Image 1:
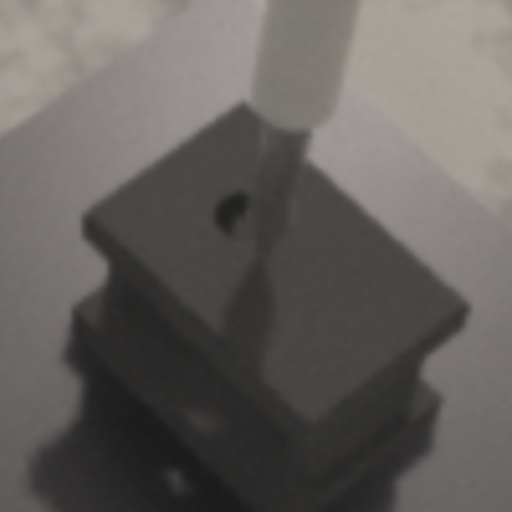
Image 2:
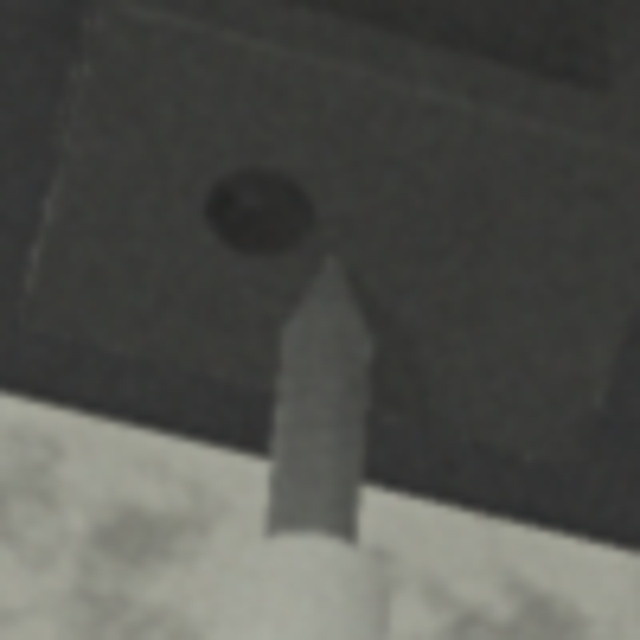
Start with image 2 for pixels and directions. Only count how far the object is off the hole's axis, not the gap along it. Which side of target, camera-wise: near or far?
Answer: Far.
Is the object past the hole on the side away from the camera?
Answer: Yes
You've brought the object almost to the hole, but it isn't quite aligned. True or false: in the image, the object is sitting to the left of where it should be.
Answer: False
